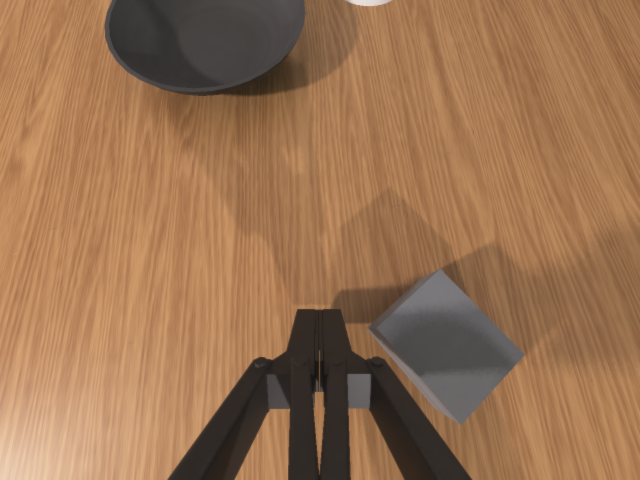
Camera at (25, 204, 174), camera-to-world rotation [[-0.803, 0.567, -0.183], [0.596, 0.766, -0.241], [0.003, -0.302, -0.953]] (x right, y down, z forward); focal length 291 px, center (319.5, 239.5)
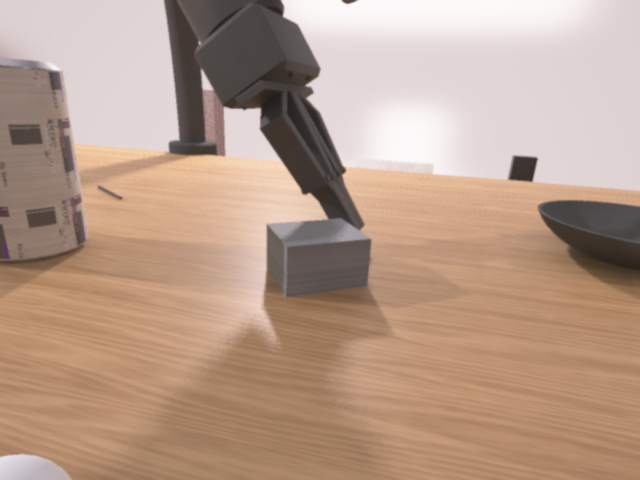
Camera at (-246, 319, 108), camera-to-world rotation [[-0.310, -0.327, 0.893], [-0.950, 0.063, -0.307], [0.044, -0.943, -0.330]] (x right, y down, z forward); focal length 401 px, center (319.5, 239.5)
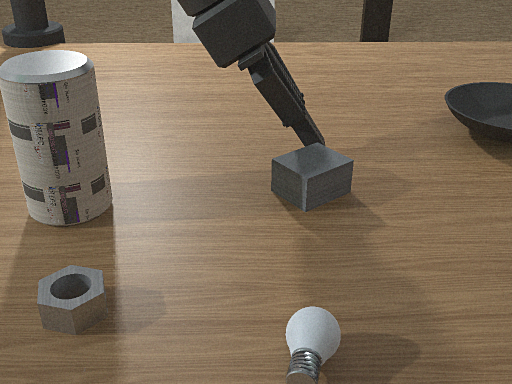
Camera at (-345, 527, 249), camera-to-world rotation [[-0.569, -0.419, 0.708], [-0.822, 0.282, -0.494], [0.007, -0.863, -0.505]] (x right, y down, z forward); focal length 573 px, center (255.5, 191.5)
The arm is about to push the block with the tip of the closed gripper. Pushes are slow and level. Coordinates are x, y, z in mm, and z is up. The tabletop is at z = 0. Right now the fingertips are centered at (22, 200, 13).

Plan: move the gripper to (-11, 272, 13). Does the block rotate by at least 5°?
Yes.

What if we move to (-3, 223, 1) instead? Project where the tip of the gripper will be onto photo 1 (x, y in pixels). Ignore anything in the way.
(377, 329)
